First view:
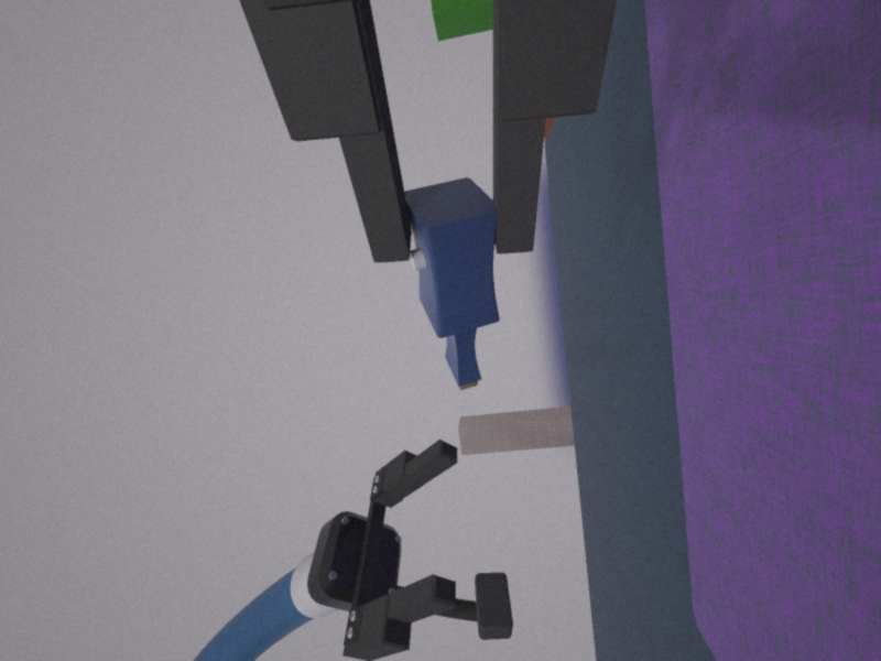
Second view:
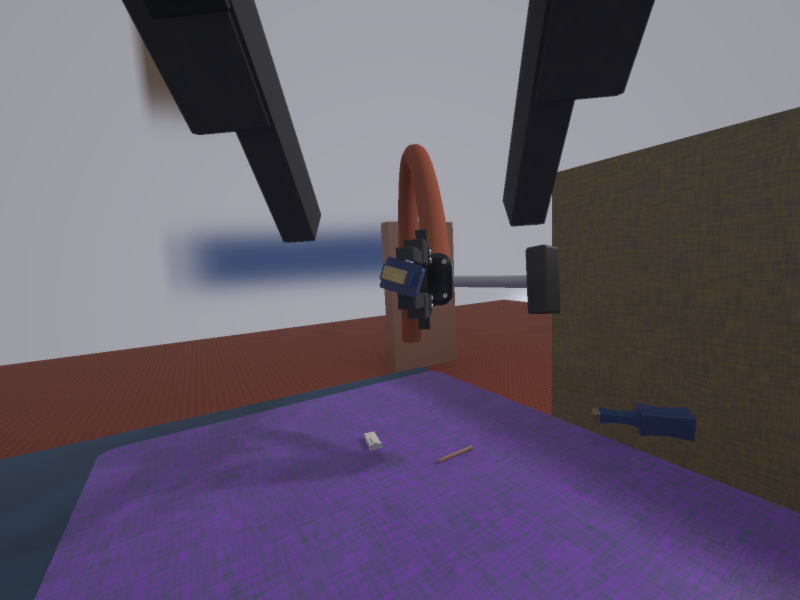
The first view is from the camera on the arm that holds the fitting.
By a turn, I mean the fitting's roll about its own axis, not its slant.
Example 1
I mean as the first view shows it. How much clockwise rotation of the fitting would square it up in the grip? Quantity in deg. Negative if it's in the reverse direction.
+19

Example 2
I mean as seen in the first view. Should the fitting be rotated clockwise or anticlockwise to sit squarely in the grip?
Clockwise

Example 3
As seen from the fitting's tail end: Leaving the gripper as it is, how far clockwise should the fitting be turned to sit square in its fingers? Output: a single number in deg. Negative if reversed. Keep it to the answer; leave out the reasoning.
+19
